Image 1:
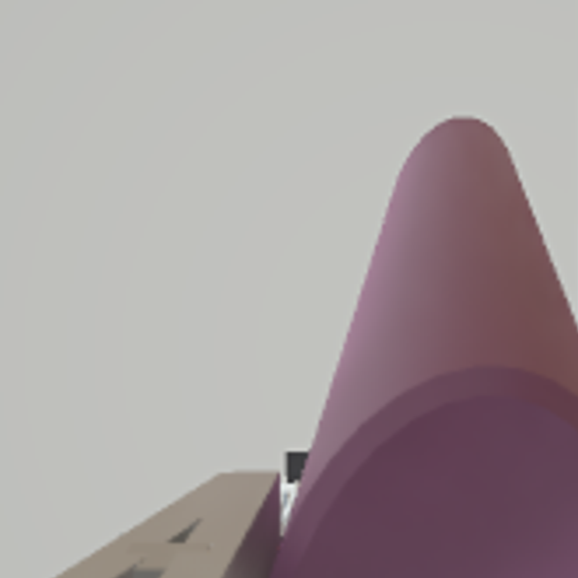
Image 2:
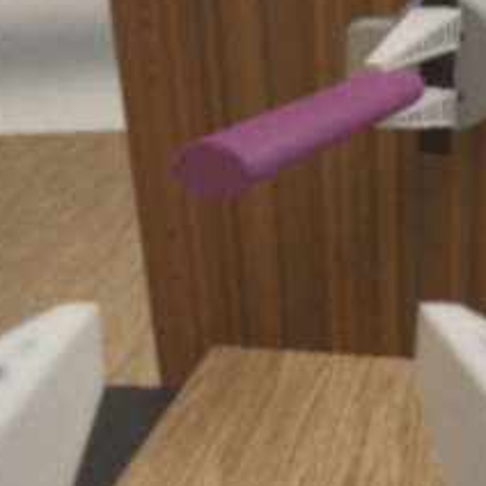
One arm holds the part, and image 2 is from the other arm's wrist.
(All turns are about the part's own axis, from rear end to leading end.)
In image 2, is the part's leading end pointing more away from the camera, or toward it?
toward
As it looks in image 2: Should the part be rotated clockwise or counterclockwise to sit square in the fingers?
clockwise
